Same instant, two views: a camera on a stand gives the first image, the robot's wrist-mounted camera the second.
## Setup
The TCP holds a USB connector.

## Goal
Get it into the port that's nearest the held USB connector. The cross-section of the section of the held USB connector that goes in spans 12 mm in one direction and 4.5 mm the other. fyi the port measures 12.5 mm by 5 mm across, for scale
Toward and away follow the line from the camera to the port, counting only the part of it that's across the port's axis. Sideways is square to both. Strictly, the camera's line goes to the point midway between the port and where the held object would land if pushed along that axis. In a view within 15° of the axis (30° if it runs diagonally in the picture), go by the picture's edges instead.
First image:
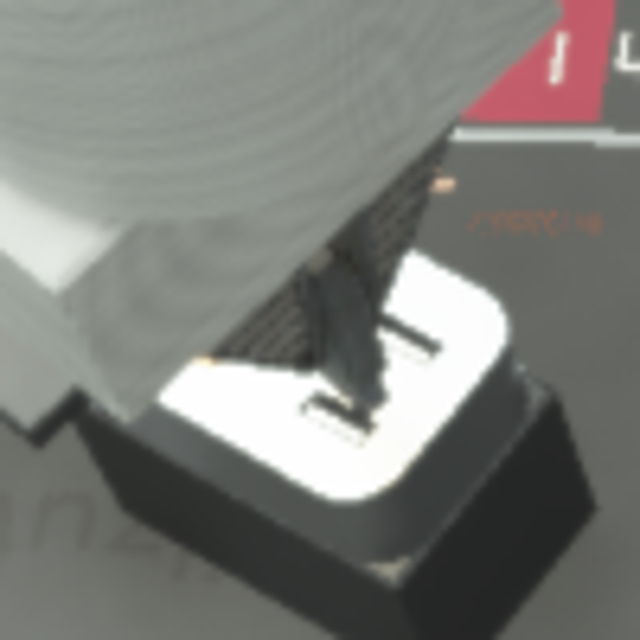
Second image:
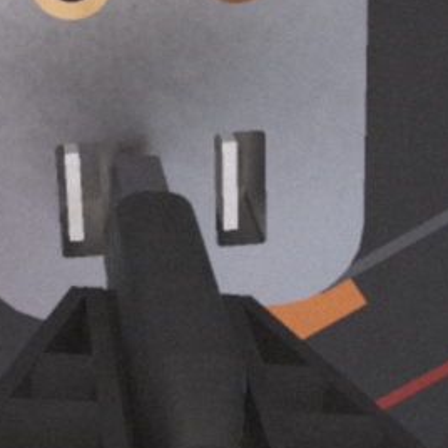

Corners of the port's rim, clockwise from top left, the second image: x=54, y=145, x=106, y=141, x=112, y=255, x=62, y=258
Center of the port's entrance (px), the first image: x=337, y=417
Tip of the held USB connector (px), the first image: x=353, y=386
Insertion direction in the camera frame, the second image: [-0.03, -0.32, 0.95]
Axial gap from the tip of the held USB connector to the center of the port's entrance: 2.5 mm
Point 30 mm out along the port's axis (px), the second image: x=114, y=383
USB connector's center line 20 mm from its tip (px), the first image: x=326, y=320
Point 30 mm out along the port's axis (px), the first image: x=292, y=315
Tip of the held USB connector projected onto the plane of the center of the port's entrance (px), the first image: x=356, y=394
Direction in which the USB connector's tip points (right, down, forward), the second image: [-0.03, -0.34, 0.94]
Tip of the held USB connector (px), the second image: x=131, y=209
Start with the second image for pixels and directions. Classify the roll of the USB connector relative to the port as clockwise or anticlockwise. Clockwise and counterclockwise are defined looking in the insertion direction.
Clockwise
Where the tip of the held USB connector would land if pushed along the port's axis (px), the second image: x=128, y=197
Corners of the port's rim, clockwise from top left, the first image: x=315, y=385, x=382, y=423, x=360, y=449, x=293, y=411
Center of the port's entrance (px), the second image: x=84, y=200
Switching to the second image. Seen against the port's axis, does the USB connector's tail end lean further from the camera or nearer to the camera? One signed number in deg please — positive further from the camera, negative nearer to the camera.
1
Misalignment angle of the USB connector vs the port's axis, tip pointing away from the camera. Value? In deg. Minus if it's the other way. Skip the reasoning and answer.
-1
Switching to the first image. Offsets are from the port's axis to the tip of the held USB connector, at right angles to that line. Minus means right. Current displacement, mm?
-3.7 mm
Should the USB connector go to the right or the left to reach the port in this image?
The left
